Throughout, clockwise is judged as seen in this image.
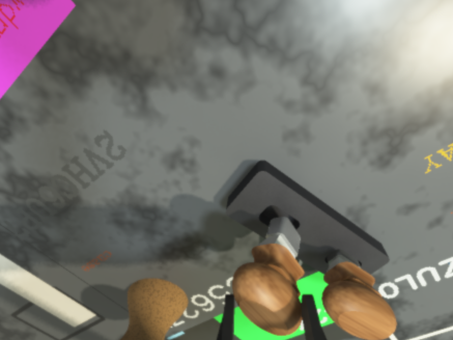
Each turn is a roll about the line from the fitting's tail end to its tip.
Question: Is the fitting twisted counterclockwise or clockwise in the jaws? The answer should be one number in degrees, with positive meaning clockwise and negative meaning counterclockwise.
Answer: -33
